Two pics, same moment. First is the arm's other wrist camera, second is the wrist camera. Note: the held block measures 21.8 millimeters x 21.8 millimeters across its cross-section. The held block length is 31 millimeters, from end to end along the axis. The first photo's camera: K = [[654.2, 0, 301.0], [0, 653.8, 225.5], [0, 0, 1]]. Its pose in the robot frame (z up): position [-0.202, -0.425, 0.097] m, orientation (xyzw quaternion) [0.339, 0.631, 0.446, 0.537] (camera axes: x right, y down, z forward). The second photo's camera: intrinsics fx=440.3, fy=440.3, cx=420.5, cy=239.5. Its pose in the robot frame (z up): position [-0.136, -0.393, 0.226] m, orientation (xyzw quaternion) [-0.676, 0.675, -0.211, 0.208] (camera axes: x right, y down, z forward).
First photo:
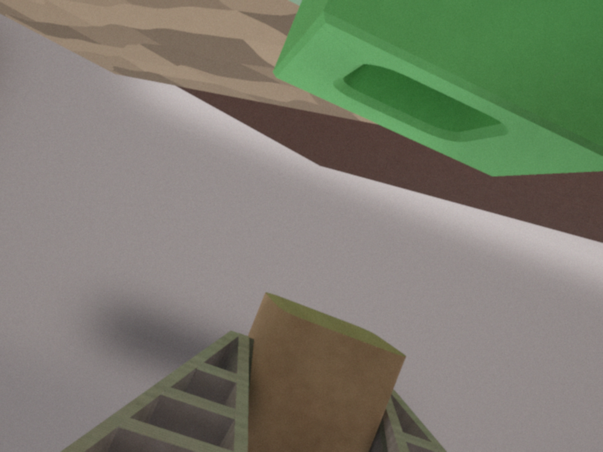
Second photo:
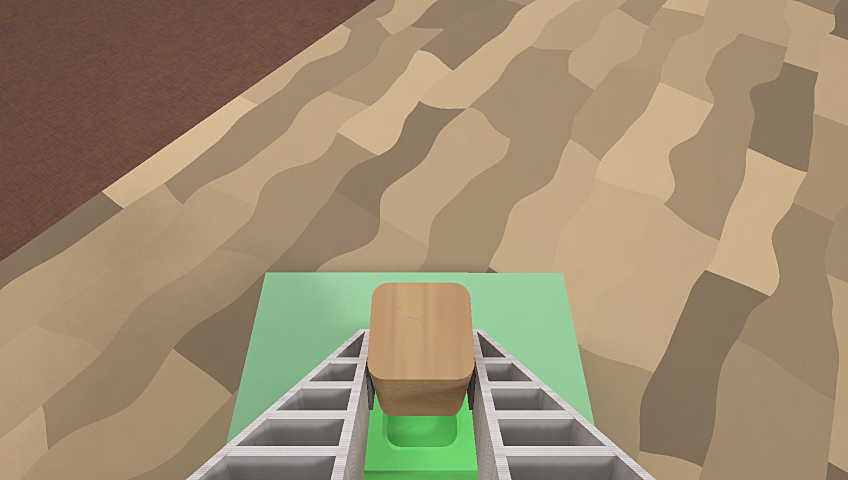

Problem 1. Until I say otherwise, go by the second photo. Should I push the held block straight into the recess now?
Yes. It's lined up and straight, so push it straight in.
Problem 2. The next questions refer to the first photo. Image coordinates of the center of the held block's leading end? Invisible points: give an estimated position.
(331, 322)
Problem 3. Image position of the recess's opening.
(415, 107)
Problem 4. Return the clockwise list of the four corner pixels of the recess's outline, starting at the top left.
(334, 88), (373, 63), (511, 129), (447, 140)
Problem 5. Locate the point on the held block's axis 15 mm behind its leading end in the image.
(298, 407)
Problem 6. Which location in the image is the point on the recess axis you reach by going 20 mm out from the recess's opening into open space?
(370, 218)
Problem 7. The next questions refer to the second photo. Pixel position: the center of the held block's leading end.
(421, 373)
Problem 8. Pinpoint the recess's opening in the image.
(421, 408)
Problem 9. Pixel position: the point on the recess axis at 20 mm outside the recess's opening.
(422, 391)
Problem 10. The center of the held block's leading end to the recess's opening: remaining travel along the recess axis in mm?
38 mm
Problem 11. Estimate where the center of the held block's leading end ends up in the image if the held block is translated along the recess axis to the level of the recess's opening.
(420, 409)
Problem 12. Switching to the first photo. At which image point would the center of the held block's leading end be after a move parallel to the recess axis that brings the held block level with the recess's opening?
(418, 108)
